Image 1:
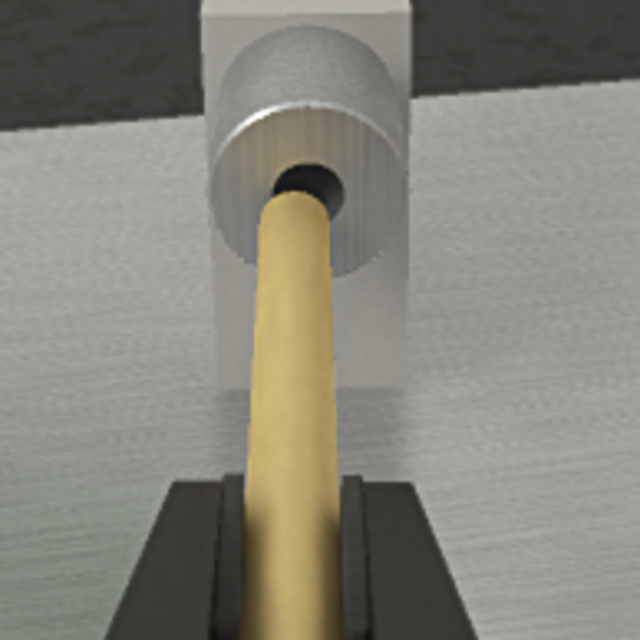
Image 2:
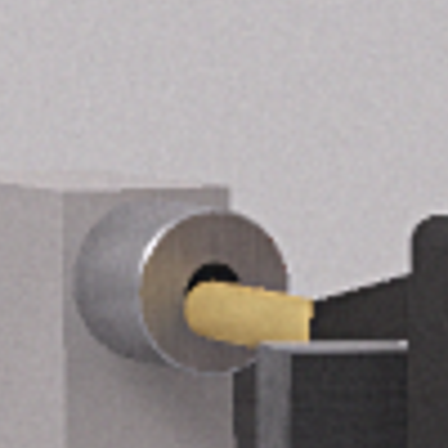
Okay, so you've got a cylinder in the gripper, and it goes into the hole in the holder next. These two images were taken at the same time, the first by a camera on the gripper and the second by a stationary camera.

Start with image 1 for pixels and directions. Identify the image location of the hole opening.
(308,195)
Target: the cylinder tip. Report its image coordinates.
(294,220)
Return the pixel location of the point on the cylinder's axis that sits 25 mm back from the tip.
(293,368)
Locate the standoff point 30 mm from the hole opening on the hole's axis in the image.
(310,372)
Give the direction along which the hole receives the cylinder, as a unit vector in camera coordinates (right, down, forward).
[0.00, -0.40, 0.92]
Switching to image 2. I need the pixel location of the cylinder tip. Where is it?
(209,309)
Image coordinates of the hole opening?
(214,292)
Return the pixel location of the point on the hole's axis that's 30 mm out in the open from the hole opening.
(323,312)
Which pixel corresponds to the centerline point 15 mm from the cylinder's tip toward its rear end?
(262,319)
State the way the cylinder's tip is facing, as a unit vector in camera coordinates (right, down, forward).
[-0.29, 0.02, 0.96]
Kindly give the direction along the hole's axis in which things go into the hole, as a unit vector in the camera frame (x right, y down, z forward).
[-0.29, 0.02, 0.96]
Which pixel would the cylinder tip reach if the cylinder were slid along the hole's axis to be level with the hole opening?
(203,307)
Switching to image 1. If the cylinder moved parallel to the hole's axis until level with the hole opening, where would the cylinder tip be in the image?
(294,212)
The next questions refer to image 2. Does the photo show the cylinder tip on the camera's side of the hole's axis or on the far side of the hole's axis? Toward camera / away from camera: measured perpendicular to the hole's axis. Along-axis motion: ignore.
camera's side
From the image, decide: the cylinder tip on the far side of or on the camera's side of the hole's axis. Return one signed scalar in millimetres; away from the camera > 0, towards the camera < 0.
-1.0
